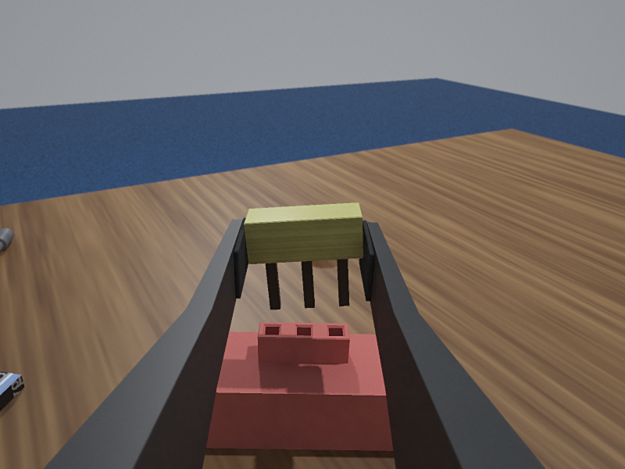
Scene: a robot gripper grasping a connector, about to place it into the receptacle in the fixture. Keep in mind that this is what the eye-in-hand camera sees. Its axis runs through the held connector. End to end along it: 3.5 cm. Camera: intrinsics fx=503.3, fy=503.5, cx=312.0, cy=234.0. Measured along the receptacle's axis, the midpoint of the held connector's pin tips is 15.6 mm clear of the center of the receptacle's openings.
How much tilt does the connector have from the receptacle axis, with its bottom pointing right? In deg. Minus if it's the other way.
+5
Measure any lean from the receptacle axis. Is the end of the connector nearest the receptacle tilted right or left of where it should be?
right
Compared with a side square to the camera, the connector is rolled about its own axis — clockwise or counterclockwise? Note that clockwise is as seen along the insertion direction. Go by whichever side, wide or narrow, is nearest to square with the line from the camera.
Clockwise
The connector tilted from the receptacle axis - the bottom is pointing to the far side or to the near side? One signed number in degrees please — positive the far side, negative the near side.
-2
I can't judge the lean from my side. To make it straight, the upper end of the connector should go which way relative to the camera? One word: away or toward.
toward
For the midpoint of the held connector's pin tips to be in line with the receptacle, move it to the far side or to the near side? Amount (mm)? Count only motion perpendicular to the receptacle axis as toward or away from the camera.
Far side, 6.8 mm
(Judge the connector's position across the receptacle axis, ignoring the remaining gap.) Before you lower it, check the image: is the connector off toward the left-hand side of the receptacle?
No
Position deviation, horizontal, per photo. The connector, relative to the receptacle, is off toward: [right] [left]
Right
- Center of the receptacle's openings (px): (304, 330)
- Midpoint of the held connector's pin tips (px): (309, 305)
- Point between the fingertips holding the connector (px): (304, 240)
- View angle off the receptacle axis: 54 deg
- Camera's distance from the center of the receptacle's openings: 19.3 cm
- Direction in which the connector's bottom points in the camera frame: [0.06, 0.91, 0.40]
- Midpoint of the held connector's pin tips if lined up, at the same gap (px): (304, 294)
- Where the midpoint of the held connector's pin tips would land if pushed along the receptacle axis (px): (308, 341)
